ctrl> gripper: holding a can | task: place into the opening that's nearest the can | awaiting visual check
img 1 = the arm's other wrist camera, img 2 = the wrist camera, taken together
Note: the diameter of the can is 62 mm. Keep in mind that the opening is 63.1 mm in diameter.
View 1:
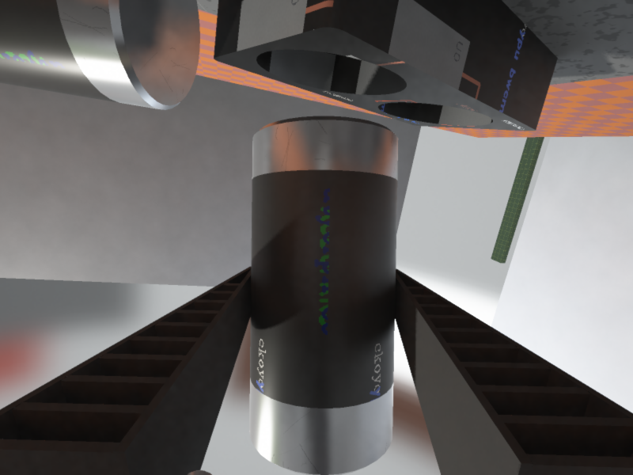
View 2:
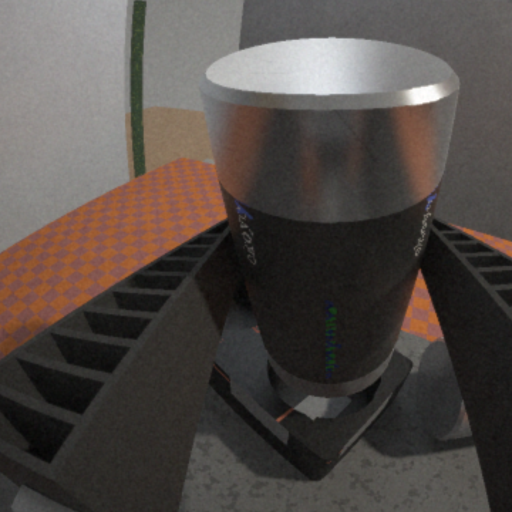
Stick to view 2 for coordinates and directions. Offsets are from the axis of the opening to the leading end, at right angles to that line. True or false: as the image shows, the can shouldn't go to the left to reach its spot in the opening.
True

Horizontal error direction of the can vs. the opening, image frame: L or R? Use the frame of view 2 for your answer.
L

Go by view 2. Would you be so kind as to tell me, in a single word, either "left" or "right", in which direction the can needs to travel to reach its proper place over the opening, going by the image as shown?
right

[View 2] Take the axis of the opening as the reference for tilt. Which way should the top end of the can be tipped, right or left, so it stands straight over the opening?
It should be tipped right.

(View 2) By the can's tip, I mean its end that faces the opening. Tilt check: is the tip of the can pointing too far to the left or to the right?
right

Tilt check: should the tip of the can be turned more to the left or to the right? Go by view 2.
left

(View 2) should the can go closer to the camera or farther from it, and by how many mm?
farther from the camera, 2.1 mm

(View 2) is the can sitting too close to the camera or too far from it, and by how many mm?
too close to the camera, 2.1 mm

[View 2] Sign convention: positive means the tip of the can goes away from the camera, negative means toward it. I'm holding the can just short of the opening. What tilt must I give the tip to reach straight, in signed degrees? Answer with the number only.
-13.8
